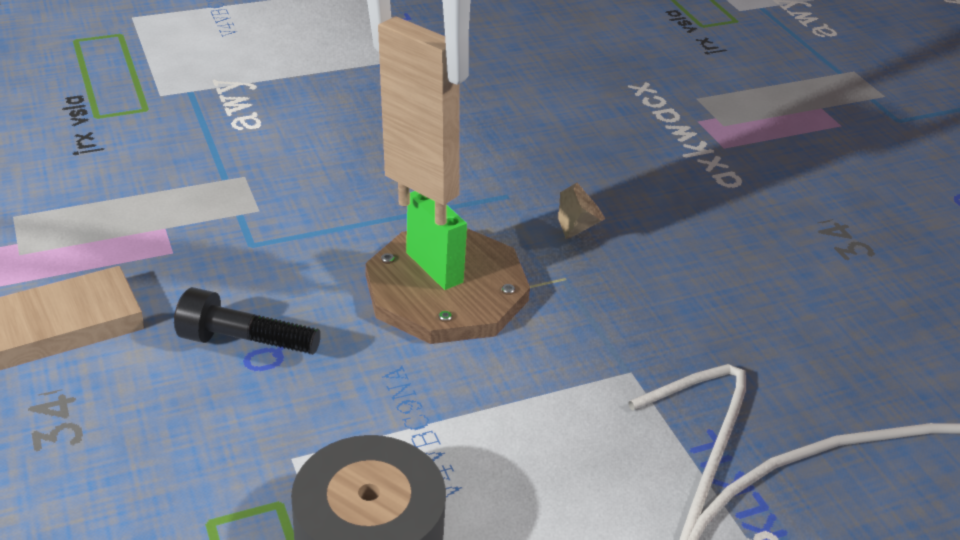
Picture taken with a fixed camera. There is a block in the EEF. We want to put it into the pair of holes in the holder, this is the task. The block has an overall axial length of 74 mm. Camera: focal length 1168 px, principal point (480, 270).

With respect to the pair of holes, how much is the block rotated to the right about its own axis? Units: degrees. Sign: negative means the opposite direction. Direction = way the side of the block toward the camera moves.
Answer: 14
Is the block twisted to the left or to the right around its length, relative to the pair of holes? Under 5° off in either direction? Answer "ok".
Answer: right
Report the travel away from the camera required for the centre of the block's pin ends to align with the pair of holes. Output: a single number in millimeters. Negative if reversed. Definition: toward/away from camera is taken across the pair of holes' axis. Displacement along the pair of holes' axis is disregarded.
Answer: 5
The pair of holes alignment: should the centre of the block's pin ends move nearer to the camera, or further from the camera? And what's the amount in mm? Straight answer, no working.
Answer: further, 5 mm
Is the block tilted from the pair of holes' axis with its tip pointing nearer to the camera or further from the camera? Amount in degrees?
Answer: nearer, 1°
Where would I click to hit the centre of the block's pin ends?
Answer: (422, 213)
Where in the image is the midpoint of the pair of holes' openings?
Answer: (437, 208)
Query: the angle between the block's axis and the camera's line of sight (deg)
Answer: 55°
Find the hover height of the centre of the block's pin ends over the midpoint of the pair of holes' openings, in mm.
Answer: 1 mm
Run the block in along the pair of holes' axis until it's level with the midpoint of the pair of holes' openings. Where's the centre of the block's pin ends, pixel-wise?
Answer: (422, 214)
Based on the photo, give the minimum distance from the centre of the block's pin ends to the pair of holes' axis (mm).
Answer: 7 mm
